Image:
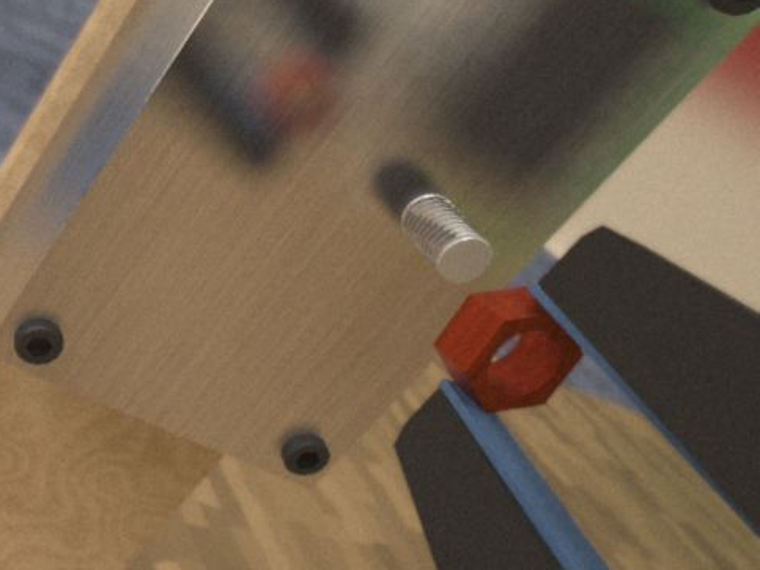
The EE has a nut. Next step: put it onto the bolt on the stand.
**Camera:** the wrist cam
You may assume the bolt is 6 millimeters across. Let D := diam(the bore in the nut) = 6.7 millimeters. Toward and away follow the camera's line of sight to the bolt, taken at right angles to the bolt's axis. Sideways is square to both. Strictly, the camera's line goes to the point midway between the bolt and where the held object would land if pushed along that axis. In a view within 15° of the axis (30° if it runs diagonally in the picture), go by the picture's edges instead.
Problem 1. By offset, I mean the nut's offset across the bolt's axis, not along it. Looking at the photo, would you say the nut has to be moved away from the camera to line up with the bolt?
Yes
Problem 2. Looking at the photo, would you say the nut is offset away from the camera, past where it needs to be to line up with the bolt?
No
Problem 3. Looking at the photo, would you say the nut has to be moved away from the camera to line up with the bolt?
Yes
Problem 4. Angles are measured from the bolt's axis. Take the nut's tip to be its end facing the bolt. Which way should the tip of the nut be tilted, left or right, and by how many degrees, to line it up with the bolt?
Right, 9 degrees
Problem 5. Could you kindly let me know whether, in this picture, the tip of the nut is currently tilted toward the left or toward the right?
The tip is tilted toward the left.
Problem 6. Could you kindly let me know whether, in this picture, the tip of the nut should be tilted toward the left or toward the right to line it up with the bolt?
The tip should be tilted toward the right.
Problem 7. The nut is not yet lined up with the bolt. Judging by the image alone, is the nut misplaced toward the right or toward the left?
Toward the left
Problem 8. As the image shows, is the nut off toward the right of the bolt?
No
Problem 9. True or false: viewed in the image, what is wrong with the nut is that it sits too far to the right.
False
